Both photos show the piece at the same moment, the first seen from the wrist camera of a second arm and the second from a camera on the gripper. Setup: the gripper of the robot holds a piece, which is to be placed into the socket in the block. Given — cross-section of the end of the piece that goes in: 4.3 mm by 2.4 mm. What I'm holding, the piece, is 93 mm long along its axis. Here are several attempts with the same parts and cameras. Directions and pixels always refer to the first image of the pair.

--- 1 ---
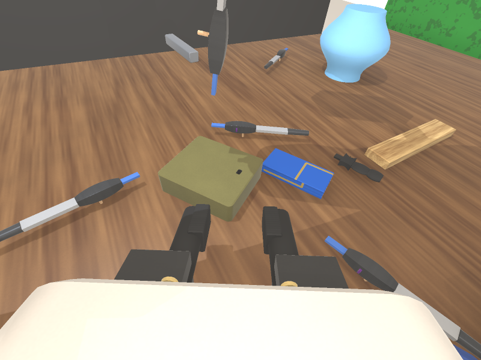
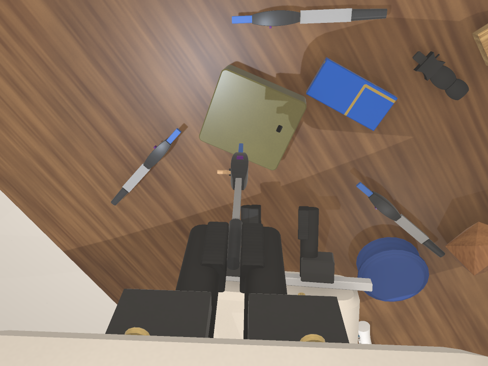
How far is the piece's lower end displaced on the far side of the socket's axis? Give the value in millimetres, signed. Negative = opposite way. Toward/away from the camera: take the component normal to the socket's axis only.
9.1
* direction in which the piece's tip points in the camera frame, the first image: [-0.17, 0.64, 0.75]

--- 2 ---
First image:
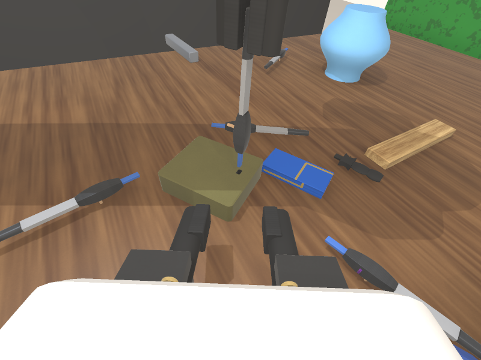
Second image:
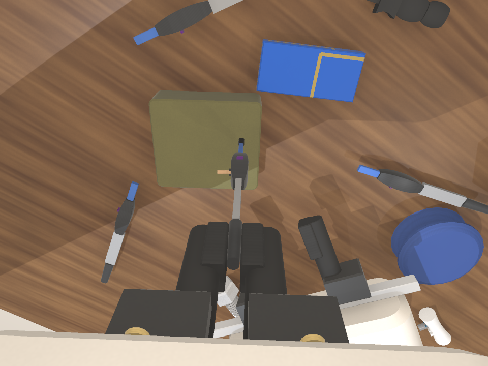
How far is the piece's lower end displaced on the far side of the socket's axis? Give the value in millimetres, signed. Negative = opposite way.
0.0
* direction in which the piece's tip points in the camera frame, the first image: [-0.06, 0.69, 0.72]

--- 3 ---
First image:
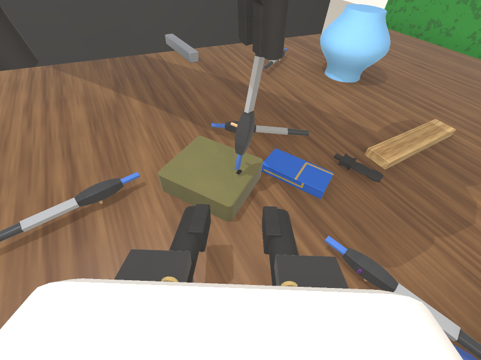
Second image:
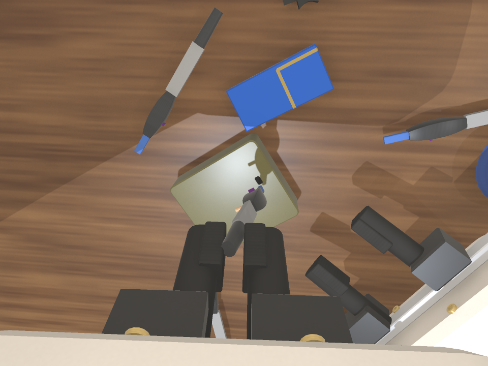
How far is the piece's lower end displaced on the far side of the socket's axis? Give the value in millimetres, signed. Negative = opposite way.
-3.1
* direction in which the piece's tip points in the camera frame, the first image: [-0.17, 0.79, 0.59]

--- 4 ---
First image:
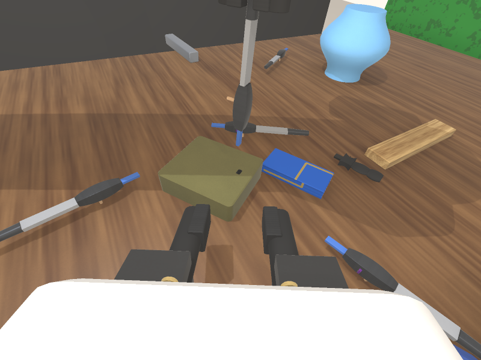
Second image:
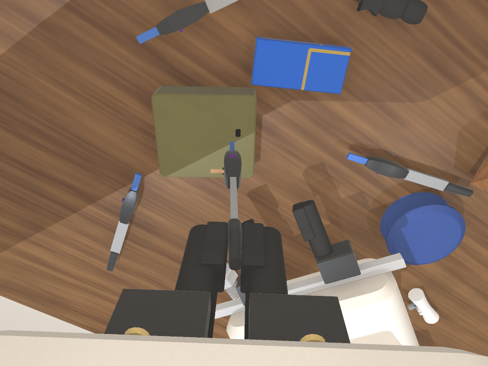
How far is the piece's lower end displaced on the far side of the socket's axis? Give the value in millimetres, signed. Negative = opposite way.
3.2
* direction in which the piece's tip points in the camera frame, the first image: [-0.09, 0.67, 0.74]
